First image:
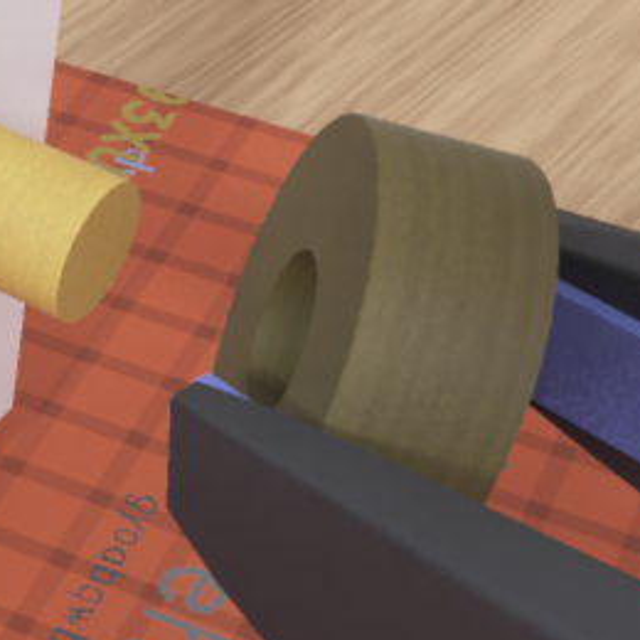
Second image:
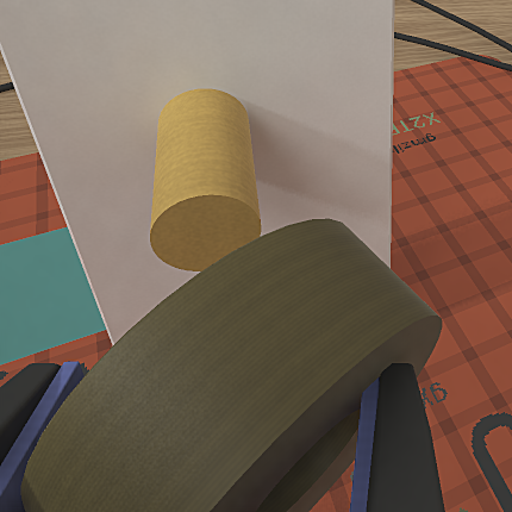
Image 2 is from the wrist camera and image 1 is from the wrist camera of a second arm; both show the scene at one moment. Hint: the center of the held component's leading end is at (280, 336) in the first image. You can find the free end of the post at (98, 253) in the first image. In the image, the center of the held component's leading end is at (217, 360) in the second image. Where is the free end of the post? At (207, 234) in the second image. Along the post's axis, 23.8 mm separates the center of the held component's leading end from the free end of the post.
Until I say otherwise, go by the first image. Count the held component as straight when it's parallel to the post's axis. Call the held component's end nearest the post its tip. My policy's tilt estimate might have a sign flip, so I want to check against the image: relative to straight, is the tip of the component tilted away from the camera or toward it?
The tip is tilted toward the camera.
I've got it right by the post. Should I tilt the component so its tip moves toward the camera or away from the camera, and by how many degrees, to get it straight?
Tip away from the camera, 32°
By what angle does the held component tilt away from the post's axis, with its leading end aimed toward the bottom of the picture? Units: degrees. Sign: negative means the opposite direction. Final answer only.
10
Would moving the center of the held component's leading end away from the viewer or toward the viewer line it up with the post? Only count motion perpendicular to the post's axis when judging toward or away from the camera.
toward
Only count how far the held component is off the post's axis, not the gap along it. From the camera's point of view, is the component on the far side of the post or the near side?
The far side
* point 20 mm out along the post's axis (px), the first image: (248, 321)
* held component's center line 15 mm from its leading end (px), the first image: (405, 367)
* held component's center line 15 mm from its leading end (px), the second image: (285, 444)
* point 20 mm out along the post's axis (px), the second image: (209, 335)
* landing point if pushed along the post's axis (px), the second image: (213, 236)
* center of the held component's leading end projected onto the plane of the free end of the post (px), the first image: (102, 254)
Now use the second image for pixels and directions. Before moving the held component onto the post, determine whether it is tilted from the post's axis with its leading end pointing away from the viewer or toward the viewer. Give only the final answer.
toward
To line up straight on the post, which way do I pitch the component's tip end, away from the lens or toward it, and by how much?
Away from the lens, 10°
